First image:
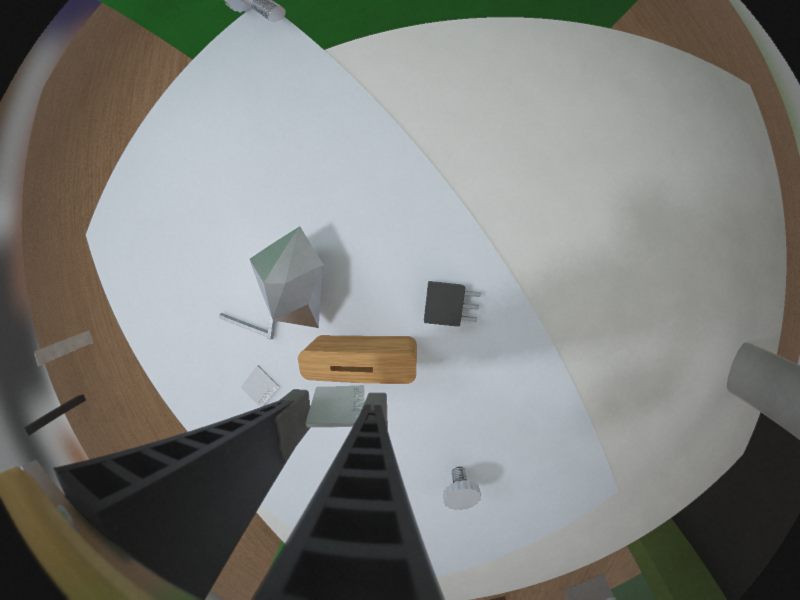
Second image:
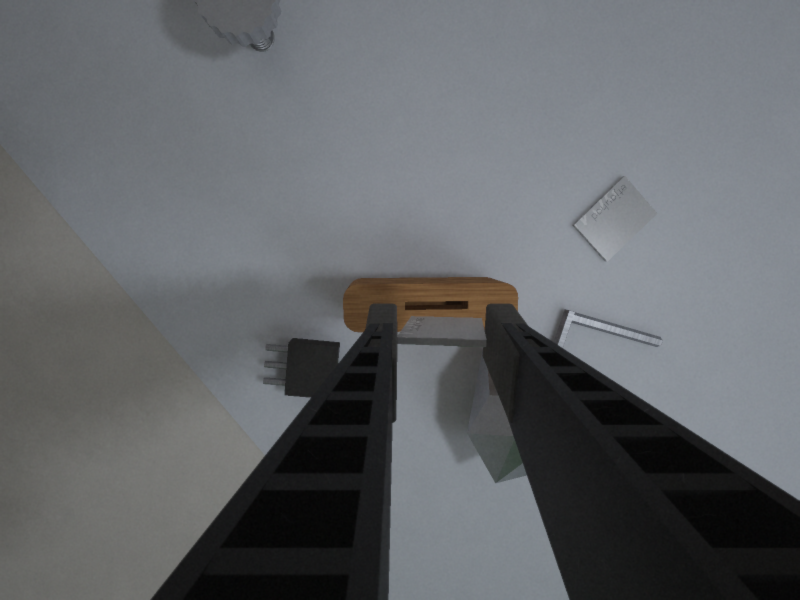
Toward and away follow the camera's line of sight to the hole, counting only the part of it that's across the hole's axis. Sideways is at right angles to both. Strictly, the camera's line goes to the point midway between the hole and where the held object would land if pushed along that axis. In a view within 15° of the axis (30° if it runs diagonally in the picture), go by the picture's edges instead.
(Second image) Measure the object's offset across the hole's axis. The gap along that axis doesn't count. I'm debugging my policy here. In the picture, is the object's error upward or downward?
Downward

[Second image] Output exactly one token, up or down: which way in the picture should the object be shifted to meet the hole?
up

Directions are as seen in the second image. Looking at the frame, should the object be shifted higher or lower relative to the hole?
Higher

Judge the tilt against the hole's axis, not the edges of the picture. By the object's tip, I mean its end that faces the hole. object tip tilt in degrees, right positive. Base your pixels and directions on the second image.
11

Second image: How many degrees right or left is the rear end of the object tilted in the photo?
11° left.
